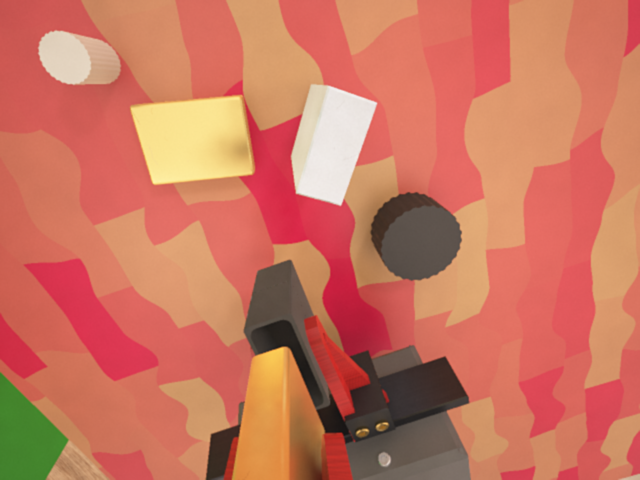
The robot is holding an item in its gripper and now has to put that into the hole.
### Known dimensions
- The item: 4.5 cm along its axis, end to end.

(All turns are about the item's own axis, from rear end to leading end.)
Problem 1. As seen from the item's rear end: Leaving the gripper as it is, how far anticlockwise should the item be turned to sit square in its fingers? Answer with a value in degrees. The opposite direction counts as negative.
-20
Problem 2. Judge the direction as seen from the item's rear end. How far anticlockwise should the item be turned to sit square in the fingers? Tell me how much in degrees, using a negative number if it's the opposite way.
-20
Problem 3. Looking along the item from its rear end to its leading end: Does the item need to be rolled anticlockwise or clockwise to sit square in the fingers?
clockwise
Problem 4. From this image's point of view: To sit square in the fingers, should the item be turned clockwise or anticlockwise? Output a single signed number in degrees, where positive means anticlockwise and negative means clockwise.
-20
